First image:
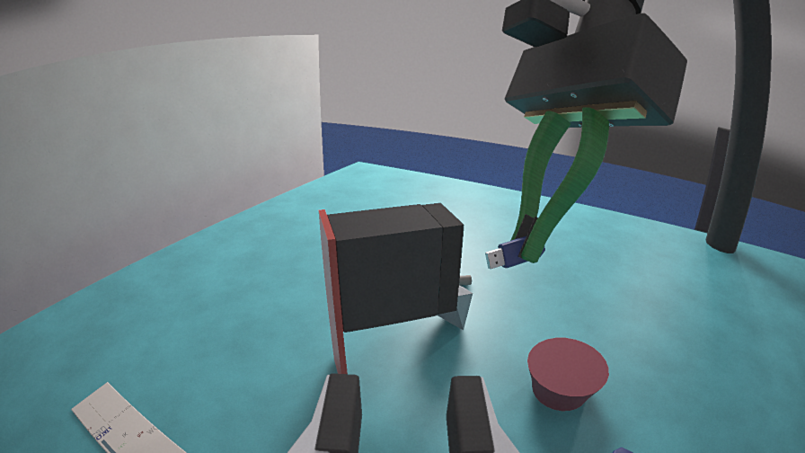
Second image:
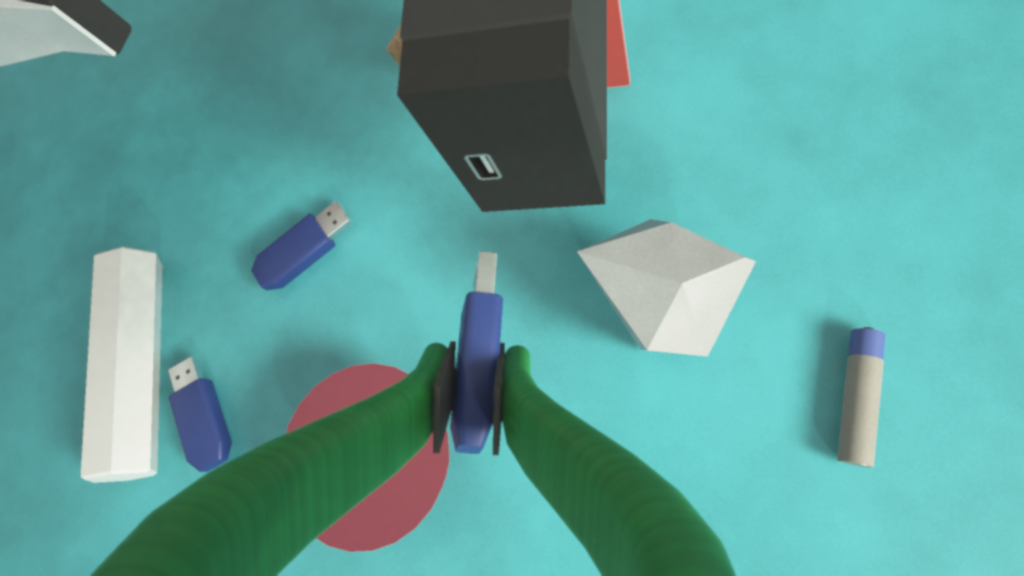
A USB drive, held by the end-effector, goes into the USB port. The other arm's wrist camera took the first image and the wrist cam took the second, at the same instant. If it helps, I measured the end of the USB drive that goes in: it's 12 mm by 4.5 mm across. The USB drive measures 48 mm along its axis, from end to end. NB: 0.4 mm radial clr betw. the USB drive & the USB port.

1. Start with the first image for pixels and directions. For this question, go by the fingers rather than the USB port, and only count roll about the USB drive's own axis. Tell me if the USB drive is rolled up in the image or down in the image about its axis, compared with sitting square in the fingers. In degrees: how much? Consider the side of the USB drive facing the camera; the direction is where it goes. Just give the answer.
9° up
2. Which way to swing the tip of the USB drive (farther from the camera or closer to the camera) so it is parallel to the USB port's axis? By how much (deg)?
4° closer
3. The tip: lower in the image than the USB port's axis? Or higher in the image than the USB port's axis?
higher
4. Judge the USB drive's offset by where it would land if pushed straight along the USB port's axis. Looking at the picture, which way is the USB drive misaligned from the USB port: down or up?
Up
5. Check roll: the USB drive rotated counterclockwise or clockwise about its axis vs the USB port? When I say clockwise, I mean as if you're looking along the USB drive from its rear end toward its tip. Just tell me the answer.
clockwise
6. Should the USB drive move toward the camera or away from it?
toward
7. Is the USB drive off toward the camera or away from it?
away
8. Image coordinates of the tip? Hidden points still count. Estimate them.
(487, 261)
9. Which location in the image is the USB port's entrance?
(454, 268)
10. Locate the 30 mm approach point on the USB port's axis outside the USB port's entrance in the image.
(492, 261)
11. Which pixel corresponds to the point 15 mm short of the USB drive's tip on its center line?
(505, 255)
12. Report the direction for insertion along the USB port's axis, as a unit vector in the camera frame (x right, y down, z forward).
[-0.96, 0.12, -0.27]
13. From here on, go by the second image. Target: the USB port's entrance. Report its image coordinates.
(483, 167)
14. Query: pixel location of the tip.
(485, 261)
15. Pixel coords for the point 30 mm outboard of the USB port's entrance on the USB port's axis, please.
(477, 273)
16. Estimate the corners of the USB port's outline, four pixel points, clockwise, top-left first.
(467, 157), (486, 155), (499, 177), (481, 178)
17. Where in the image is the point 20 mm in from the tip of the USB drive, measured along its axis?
(479, 335)
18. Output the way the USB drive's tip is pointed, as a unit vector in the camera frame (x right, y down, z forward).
[0.06, -0.92, 0.40]
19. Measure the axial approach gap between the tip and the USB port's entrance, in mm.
27
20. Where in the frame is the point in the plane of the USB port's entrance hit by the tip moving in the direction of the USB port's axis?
(490, 166)
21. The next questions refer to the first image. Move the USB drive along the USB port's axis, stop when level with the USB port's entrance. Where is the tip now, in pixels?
(453, 267)
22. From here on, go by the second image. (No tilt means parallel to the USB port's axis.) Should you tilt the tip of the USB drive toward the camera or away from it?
toward
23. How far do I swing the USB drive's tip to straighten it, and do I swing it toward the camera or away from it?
7°, toward the camera
